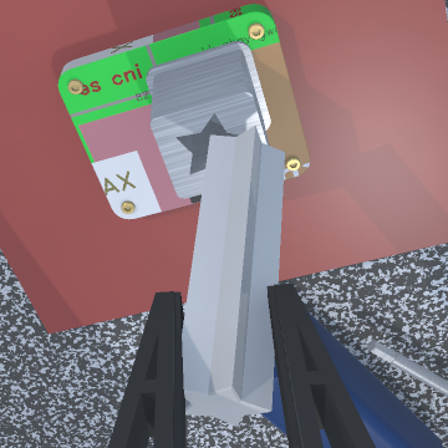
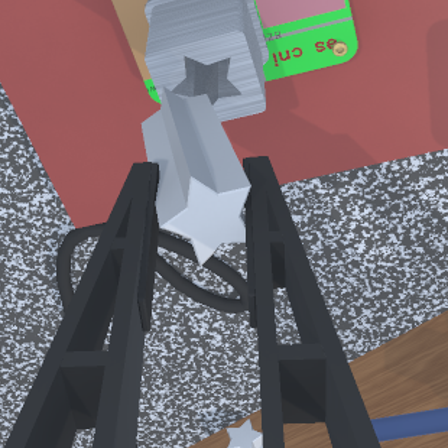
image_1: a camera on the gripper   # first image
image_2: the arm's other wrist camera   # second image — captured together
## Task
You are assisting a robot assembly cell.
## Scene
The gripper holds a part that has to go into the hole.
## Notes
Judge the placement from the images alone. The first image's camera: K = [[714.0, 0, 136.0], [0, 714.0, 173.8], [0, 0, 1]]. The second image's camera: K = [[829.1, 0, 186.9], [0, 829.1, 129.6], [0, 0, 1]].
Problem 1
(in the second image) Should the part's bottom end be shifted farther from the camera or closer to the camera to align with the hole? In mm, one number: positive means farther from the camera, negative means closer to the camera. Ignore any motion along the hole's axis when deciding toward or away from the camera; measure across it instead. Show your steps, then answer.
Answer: The second image: tip at (178, 118), hole at (206, 83)
The first image: tip at (244, 150), hole at (213, 148)
Let g be the gap along the axis, d the offset away from the second image's camera, and s the offset to the right in the second image
s ≈ -7.0 mm
In the second image it looks 9.2 mm out along the axis: 0.53 g + 0.85 d + 0.02 s = 9.2
In the first image it looks 1.3 mm out along the axis: 0.51 g - 0.86 d - 0.11 s = 1.3
Solving: g = 9.5 mm, d = 5.0 mm
Answer: -5.0
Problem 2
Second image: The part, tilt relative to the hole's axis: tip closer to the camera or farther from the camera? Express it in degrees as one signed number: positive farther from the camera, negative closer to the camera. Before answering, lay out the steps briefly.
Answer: If it were straight, the part would be seen about 35° from end-on
It's seen about 18° from end-on
Its back end leans 35 - 18 = 17° closer to the camera, so its tip points farther from the camera
Answer: +17
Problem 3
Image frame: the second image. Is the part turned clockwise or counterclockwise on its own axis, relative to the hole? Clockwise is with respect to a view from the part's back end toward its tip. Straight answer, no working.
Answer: clockwise
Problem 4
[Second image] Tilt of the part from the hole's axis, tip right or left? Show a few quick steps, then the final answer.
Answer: Tip at (178, 118)
50 mm back along its center line: (201, 189)
If it were straight, that would be at (168, 252)
The difference has a component of 30.0 px right
At about 4.81 px/mm, that's 30.0 / 4.81 = 6.2 mm
Its back end leans asin(6.2 / 50) = 7° that way, so its tip points left
Answer: left
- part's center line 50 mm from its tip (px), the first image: (226, 333)
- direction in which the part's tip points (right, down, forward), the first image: [0.17, -0.76, 0.63]
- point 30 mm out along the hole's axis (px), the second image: (204, 151)
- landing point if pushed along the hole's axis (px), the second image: (179, 98)
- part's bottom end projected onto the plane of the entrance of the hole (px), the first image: (241, 131)
